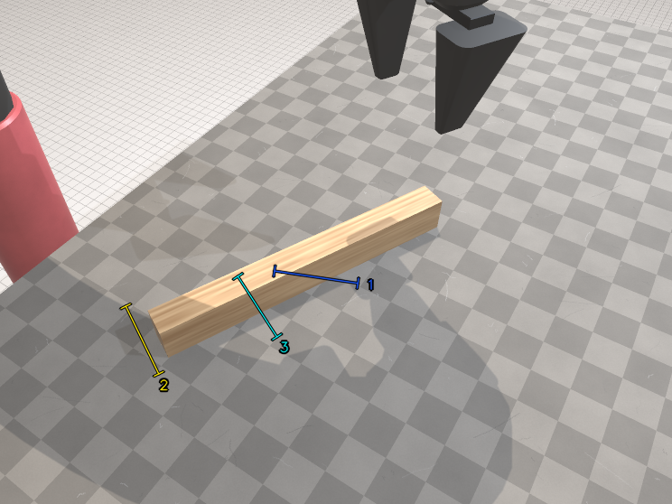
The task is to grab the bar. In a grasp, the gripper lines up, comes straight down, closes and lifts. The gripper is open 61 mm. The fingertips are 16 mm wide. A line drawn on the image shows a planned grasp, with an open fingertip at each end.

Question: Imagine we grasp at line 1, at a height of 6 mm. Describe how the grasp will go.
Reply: A finger hits the bar on the way in.
